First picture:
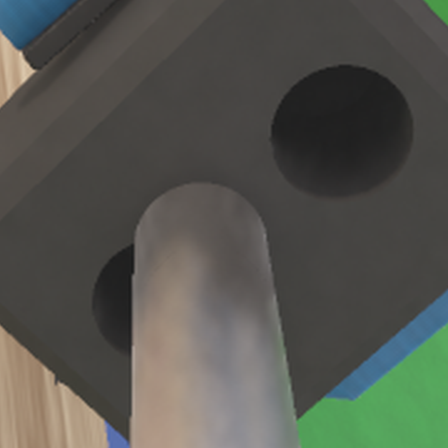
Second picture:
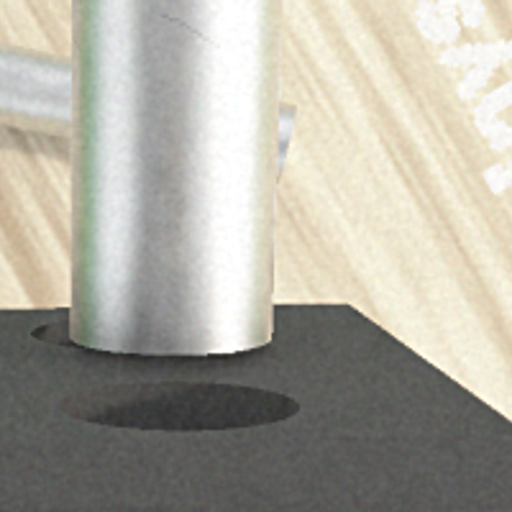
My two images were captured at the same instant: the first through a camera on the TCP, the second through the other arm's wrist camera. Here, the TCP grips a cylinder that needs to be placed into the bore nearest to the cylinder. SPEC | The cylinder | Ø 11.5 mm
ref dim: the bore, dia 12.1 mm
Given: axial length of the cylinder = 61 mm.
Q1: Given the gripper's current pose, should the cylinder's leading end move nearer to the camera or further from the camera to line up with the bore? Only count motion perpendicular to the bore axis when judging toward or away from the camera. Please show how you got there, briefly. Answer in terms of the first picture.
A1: The first picture: leading end at [200, 245], bore at [160, 302]
The second picture: leading end at [170, 336], bore at [130, 332]
Let g be the gap along the axis, d the offset away from the first picture's camera, and s the offset to the right in the first picture
s ≈ 3.7 mm
In the first picture it looks -4.9 mm out along the axis: 0.37 g + 0.93 d - 0.03 s = -4.9
In the second picture it looks -0.2 mm out along the axis: 0.99 g + 0.1 d - 0.14 s = -0.2
Solving: g = 0.9 mm, d = -5.5 mm
So: further
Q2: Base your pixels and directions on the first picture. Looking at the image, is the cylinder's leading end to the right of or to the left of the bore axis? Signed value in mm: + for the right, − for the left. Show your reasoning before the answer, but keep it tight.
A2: Leading end at [200, 245], bore at [160, 302]
Gap along the axis ≈ 0.8 mm
Pushed straight in, it lands at [200, 242]
Its miss has a component of 42.2 px to the right
Scale that way ≈ 11.4 px/mm
Offset = 42.2 / 11.4 = 3.7 mm
So: 3.7
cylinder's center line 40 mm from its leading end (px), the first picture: [214, 445]
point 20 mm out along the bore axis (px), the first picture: [162, 395]
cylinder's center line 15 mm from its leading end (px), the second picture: [175, 66]
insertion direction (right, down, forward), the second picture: [0.01, 0.96, 0.30]
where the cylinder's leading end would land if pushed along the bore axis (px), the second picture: [170, 350]
